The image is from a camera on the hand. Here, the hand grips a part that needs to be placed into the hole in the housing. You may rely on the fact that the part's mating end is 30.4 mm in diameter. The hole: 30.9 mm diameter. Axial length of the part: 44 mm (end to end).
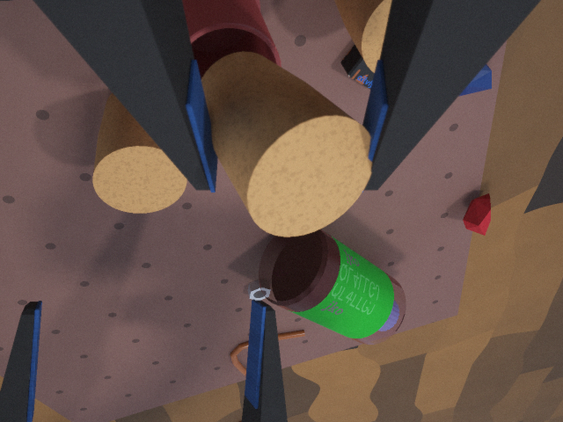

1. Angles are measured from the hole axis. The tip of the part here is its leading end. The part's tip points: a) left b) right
a

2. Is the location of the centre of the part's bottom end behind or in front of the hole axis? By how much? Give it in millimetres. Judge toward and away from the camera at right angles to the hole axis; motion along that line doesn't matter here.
In front, 1.6 mm

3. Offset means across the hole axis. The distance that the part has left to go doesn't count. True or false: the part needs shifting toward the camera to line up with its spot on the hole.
False

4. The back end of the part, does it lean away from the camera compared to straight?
No

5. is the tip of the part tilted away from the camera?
yes

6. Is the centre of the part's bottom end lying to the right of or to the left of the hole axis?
Right
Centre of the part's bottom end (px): (239, 95)
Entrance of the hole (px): (228, 76)
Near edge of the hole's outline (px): (214, 30)
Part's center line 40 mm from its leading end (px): (305, 170)
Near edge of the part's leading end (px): (227, 55)
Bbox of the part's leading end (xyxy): [196, 51, 279, 135]
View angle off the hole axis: 31.6 deg
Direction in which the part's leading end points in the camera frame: [-0.44, -0.59, 0.68]
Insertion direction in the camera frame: [-0.23, -0.71, 0.67]
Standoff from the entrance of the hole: 13.9 mm
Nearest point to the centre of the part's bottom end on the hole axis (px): (235, 101)
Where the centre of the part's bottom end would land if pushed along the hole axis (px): (232, 70)
